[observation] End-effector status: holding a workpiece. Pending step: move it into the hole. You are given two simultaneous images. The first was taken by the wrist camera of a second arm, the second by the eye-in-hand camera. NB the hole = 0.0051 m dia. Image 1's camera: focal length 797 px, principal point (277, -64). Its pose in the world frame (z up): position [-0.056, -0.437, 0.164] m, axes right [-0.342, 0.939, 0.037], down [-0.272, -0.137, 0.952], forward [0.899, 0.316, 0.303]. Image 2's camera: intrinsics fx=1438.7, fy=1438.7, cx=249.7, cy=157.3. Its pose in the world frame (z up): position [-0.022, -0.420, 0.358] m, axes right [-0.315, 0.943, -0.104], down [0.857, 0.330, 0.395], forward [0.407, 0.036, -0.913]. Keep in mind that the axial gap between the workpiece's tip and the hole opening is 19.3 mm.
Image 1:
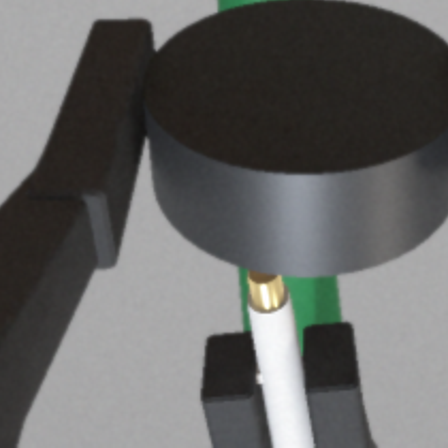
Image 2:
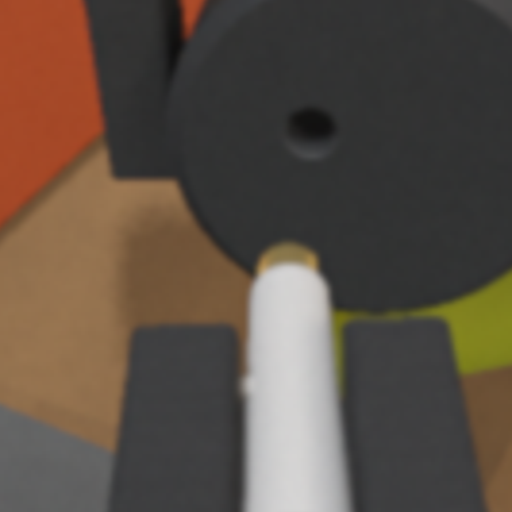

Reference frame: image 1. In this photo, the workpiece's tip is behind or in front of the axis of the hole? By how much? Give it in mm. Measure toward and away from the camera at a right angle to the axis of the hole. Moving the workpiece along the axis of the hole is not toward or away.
behind, 3.4 mm
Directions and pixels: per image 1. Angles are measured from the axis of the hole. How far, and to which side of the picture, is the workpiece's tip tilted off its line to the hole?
6° to the left
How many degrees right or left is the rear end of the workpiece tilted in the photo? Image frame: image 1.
6° right.
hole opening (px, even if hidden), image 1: (263, 181)
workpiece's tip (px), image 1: (263, 271)
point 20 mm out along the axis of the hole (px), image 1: (267, 293)
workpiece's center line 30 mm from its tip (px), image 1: (289, 411)
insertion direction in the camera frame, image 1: [-0.02, -0.93, -0.38]
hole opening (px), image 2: (311, 132)
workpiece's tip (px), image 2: (288, 266)
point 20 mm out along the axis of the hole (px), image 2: (293, 238)
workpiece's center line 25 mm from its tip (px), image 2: (294, 453)
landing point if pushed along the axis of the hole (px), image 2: (306, 162)
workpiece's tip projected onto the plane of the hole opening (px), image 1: (259, 165)
